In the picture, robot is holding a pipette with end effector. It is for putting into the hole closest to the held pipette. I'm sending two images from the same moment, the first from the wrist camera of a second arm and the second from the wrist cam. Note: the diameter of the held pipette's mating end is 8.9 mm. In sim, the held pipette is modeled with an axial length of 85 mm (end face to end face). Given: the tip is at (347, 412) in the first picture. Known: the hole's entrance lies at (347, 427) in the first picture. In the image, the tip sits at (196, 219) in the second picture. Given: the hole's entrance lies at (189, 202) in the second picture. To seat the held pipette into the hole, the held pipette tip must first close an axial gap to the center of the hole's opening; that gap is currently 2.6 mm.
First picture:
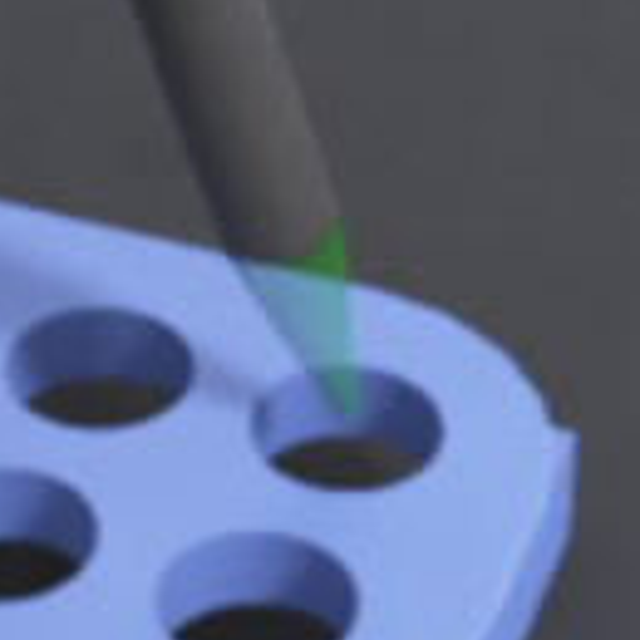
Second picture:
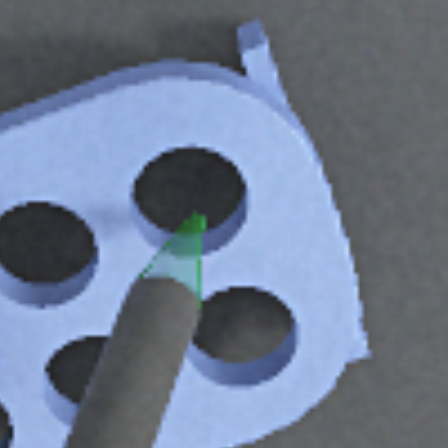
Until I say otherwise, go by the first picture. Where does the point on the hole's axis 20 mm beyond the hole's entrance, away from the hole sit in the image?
(354, 219)
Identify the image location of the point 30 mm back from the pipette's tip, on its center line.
(234, 103)
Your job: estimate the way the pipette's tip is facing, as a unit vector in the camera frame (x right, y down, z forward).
[0.27, 0.84, 0.47]
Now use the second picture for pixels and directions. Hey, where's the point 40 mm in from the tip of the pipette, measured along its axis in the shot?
(118, 421)
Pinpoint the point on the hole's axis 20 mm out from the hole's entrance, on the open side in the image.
(193, 269)
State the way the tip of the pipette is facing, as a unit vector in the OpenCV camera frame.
[0.28, -0.67, 0.69]
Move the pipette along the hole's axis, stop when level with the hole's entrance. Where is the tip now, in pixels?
(195, 210)
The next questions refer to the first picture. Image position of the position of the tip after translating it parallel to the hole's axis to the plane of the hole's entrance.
(346, 439)
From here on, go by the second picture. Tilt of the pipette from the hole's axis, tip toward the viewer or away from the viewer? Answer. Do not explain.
Toward
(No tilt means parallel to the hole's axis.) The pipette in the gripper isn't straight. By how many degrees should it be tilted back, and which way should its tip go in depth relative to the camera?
10°, tip away from the camera
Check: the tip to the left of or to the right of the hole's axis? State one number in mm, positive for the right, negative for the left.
0.7
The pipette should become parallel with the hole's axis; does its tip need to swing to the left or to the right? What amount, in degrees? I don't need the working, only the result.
Left, 14 degrees
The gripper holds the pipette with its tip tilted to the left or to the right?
The tip is tilted to the right.
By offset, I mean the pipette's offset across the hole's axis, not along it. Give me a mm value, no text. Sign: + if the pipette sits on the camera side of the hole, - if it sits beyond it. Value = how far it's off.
-1.1
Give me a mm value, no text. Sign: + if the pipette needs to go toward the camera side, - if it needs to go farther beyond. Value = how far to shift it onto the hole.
1.1
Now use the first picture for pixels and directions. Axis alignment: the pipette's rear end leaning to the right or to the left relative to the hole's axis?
Left
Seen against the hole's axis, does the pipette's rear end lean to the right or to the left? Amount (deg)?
Left, 17 degrees
